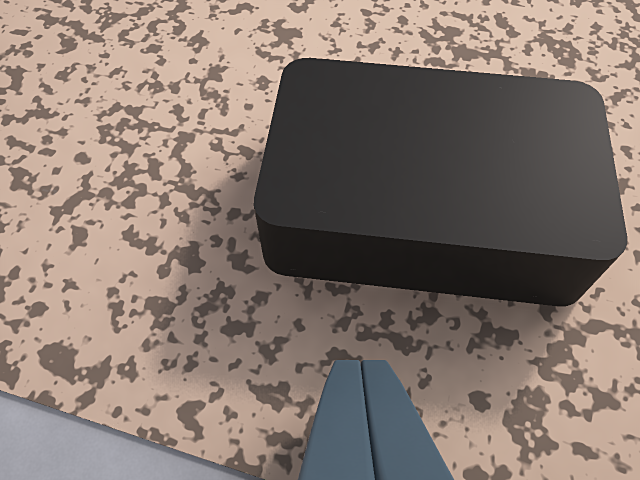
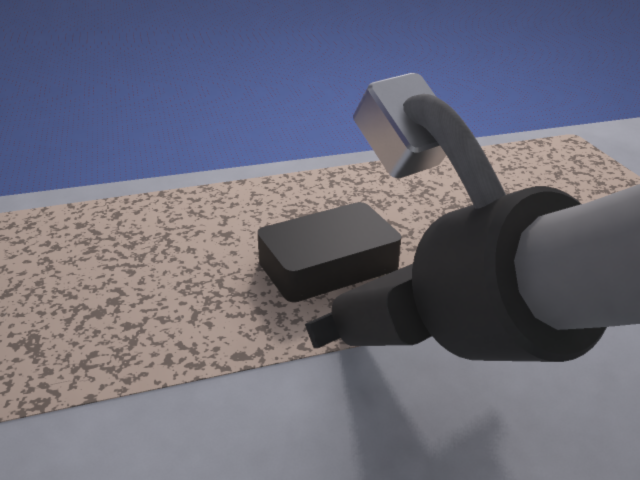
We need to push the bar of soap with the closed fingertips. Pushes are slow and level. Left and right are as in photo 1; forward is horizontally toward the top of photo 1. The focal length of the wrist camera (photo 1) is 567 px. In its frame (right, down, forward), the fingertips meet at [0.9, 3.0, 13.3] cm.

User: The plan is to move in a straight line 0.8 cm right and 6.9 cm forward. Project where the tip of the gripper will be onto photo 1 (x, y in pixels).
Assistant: [379, 141]

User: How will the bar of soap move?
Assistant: It slides, and turns clockwise by about 30° (seen from above).
